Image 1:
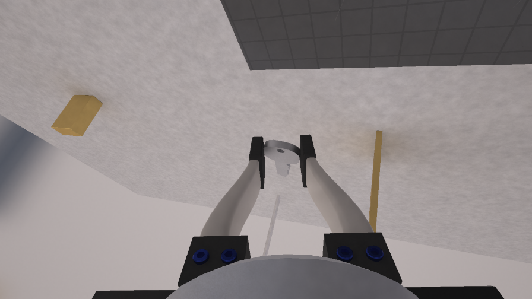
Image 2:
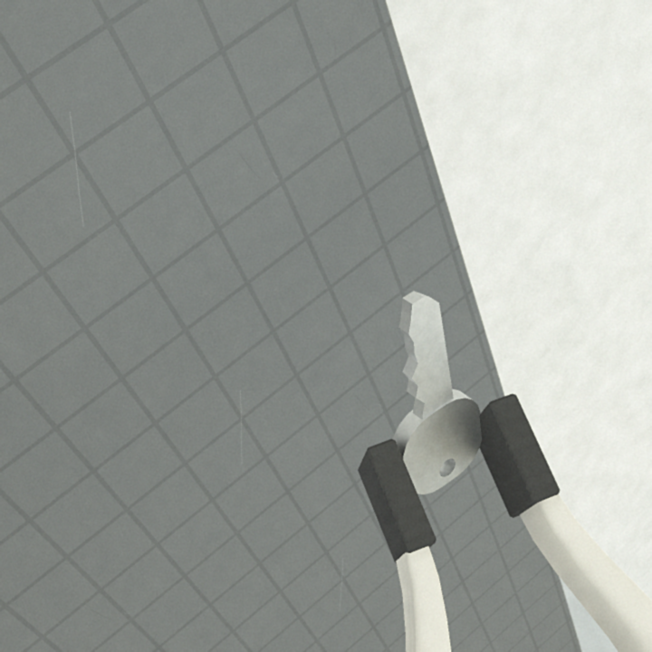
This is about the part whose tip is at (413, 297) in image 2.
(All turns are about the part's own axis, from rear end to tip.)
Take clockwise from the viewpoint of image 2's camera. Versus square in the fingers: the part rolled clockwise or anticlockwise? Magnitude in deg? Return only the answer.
16 degrees anticlockwise
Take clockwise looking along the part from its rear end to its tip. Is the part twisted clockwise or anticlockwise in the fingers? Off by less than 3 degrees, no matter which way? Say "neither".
clockwise
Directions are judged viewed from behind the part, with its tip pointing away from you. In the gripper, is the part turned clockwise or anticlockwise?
clockwise
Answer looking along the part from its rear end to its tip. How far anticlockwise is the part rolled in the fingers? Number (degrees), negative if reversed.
-16
